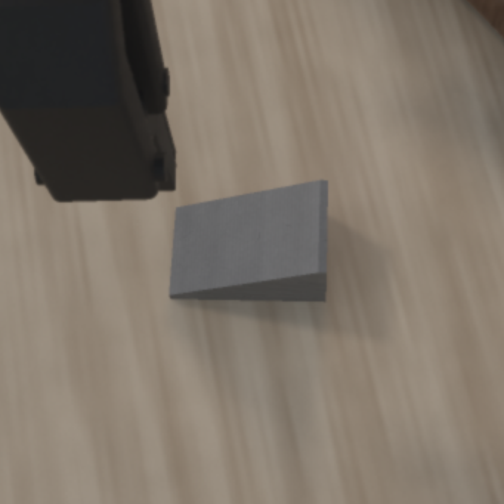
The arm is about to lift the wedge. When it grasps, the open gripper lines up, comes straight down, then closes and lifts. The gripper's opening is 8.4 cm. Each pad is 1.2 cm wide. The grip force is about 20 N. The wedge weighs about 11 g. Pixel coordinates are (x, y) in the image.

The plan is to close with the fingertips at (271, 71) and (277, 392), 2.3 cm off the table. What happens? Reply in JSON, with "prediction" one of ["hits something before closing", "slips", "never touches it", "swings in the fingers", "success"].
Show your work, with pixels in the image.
Way in: clear.
Between the pads: nothing. They close 0.5 cm short of it.
Answer: {"prediction": "never touches it"}
